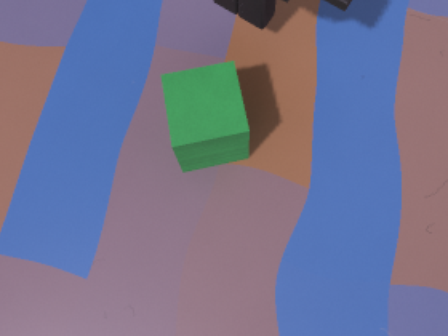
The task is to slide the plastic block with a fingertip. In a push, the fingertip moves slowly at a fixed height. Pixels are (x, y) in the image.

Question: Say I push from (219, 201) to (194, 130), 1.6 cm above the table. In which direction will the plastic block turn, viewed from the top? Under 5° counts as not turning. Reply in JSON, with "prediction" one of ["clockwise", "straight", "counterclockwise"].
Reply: {"prediction": "clockwise"}
